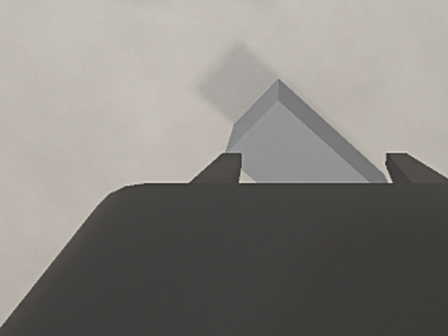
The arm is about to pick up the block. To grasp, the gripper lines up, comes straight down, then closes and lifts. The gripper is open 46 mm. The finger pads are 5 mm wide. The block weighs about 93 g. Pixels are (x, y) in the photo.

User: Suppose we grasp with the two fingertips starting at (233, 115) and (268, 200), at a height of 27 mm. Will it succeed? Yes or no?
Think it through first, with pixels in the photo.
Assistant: Way in: clear.
The fingers overlap it by 11 mm from their tips.
They meet a corner or a slope.
That's too steep for friction to hold.
Answer: No
